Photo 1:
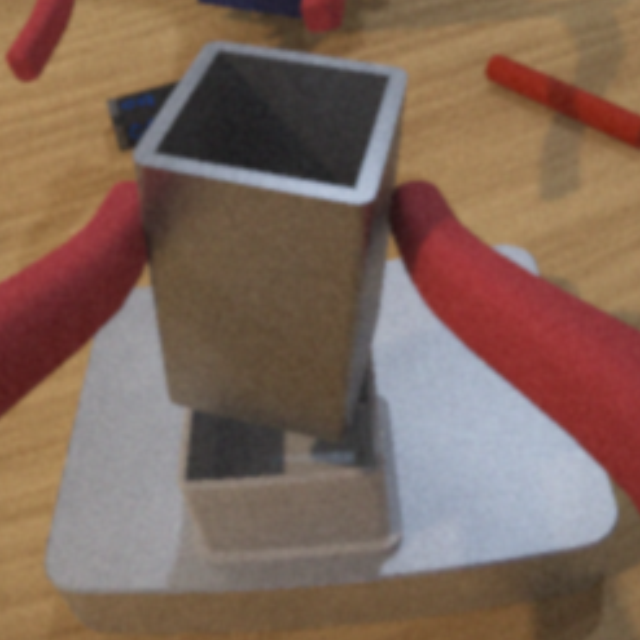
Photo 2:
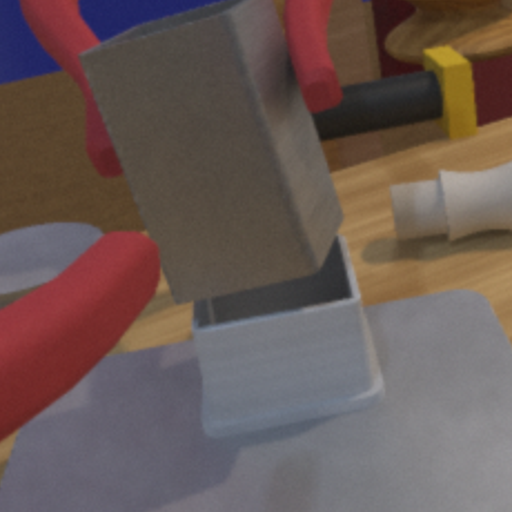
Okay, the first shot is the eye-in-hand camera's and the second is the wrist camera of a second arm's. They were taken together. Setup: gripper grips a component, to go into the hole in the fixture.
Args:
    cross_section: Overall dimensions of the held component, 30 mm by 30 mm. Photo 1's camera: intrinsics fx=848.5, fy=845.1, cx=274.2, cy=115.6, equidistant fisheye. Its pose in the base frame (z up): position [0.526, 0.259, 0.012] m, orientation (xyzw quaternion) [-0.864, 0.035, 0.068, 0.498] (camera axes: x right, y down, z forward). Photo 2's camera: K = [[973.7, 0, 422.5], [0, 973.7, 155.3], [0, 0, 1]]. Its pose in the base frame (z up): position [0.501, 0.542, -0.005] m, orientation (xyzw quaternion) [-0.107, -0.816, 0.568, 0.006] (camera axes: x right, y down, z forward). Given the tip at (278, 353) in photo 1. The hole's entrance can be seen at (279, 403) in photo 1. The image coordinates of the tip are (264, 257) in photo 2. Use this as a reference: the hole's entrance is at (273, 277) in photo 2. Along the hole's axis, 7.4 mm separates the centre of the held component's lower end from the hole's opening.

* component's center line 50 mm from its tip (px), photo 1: (279, 114)
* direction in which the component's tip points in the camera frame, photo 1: [0.00, 0.81, 0.59]
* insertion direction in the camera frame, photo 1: [0.15, 0.86, 0.49]
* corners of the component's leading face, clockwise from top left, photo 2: (218, 244), (346, 213), (318, 273), (171, 306)
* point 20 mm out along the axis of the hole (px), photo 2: (257, 191)
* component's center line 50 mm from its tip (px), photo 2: (179, 22)
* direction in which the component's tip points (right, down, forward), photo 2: [0.28, 0.92, 0.28]
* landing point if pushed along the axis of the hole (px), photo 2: (270, 289)
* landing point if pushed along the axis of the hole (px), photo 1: (284, 382)

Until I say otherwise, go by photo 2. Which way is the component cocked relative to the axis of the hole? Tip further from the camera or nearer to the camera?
nearer

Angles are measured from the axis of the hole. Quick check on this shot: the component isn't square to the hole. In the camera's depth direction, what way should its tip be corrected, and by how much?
Away from the camera, 6°

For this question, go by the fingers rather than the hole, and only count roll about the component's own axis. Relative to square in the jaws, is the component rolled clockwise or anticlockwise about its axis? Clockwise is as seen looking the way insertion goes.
clockwise

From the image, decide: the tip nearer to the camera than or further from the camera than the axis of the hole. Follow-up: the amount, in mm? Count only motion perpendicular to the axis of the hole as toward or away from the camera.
nearer, 5.0 mm

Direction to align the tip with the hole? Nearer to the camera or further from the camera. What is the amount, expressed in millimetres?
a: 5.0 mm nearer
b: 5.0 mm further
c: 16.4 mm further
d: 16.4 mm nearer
b

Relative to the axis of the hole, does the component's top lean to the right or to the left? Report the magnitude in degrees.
left, 8°

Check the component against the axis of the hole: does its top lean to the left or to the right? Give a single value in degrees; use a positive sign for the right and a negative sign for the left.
-8

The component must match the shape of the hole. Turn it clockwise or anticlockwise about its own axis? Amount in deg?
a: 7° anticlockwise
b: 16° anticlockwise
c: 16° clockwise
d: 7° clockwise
b

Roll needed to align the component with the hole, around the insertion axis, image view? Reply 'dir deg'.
ccw 16
